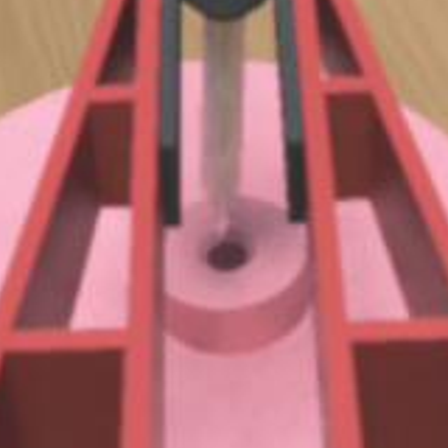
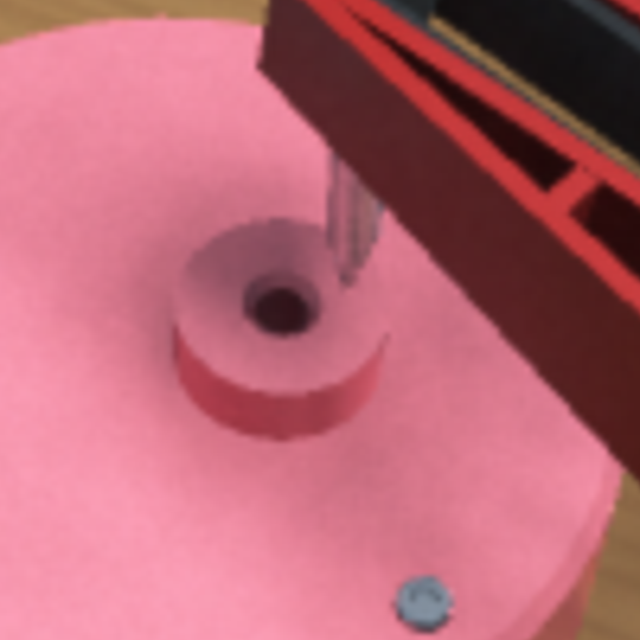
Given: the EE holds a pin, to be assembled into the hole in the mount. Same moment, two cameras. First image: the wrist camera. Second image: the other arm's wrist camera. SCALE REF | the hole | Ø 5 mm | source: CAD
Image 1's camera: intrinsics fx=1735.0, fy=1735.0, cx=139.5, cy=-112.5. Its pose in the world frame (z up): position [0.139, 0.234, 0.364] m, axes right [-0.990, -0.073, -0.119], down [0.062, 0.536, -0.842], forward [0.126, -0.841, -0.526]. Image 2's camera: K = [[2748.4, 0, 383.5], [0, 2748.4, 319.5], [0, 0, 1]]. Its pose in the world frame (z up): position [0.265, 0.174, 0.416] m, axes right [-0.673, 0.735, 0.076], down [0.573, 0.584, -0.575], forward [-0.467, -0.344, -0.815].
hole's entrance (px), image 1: (226, 249)
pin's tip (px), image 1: (220, 235)
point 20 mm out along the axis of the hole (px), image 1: (210, 119)
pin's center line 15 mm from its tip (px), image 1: (222, 124)
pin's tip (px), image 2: (347, 288)
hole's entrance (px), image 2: (282, 304)
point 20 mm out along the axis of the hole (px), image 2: (293, 163)
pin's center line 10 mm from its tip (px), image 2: (355, 203)
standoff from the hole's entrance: 8.8 mm
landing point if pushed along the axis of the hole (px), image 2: (340, 347)
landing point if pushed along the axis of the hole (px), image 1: (227, 291)
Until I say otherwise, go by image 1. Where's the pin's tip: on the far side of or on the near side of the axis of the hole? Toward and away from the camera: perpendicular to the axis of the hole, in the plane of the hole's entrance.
near side
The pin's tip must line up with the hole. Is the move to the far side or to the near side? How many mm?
6.7 mm to the far side
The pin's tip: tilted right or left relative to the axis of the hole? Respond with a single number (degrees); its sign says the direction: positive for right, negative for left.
-7
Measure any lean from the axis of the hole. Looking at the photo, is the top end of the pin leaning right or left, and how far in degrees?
Right, 7°
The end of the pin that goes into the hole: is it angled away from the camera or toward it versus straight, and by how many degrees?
Toward the camera, 5°
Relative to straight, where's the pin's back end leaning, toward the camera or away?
It's leaning away from the camera.
